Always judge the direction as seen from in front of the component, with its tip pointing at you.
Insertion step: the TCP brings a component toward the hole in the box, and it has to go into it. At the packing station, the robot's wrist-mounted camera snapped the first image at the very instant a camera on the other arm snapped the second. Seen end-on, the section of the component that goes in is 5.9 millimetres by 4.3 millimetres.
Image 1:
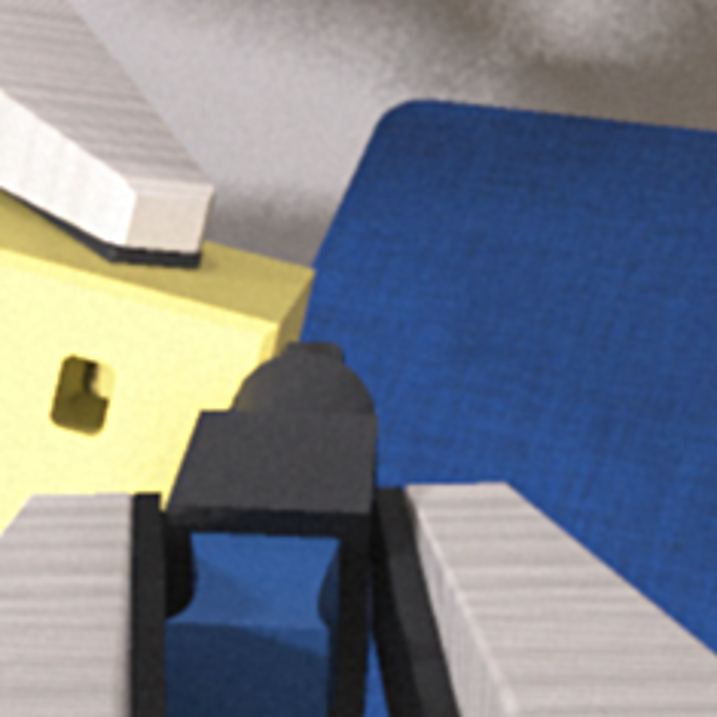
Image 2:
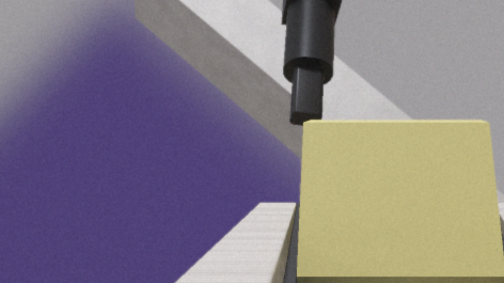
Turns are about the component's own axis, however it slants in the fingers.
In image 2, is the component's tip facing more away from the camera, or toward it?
toward
